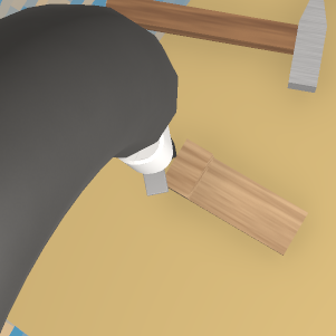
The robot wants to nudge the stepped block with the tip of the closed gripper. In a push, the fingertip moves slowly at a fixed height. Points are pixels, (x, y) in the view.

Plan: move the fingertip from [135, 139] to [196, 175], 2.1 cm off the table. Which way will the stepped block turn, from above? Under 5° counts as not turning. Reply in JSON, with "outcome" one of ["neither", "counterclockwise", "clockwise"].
{"outcome": "neither"}
